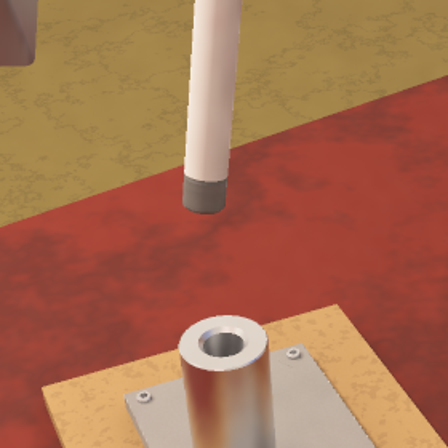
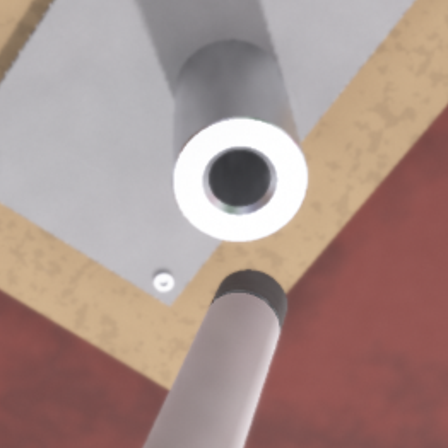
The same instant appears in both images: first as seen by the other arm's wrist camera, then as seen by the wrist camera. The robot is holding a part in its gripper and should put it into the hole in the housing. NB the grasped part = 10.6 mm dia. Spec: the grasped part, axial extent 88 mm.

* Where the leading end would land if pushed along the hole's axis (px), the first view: x=217, y=339
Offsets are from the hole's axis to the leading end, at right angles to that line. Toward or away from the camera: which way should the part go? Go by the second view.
Toward the camera
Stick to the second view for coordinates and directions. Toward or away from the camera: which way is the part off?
Away from the camera
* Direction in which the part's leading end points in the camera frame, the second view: [0.27, -0.37, 0.89]
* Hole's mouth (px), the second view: x=239, y=181
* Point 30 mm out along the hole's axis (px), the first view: x=213, y=247
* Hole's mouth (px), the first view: x=223, y=341
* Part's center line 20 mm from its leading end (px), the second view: x=226, y=365
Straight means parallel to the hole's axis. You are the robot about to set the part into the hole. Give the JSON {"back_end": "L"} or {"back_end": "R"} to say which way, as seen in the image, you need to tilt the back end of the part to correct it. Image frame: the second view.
{"back_end": "R"}
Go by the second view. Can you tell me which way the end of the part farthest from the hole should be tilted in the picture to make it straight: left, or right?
Right
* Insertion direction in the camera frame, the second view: [0.05, -0.42, 0.91]
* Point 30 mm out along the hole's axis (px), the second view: x=248, y=255
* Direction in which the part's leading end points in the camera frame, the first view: [-0.11, 0.84, 0.54]
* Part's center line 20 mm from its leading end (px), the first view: x=209, y=128
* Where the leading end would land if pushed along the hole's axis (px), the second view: x=240, y=190
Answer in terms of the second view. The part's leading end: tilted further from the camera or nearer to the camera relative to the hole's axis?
Further
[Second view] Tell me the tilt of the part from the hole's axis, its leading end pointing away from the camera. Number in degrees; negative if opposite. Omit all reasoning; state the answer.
3.8
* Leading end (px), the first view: x=203, y=207
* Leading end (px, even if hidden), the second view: x=252, y=299
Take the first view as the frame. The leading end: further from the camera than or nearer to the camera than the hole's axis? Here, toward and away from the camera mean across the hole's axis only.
Further
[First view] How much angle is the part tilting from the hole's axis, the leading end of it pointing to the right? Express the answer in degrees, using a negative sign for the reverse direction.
-9.8
